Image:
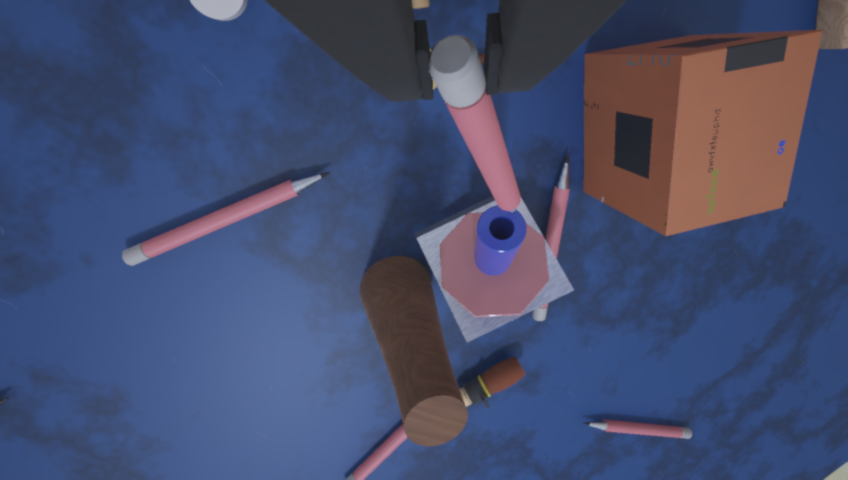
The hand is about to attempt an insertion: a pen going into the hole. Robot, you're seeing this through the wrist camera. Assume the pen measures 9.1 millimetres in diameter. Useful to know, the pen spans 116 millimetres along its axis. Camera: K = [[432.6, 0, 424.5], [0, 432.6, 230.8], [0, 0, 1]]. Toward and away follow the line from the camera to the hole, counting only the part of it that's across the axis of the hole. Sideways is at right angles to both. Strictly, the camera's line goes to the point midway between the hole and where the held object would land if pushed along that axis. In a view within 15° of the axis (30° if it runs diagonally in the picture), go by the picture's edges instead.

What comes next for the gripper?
Swing the pen's rear end 9.8° to the right and 6.9° away from the viewer, pivoting on its leading end. Move the pen 2.6 mm to the left and 7.8 mm toward the viewer. Then push it straight in.
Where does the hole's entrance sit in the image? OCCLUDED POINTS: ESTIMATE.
(501, 227)
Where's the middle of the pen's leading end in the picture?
(513, 212)
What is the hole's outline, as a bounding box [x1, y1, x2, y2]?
[489, 215, 514, 240]
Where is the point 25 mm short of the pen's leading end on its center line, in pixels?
(507, 196)
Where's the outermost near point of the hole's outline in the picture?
(497, 239)
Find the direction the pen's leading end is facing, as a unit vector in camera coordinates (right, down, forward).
[0.29, 0.20, 0.94]
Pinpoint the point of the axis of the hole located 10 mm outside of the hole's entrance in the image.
(503, 221)
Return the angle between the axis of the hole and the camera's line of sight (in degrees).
16.0°
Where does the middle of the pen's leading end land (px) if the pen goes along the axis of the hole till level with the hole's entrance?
(513, 213)
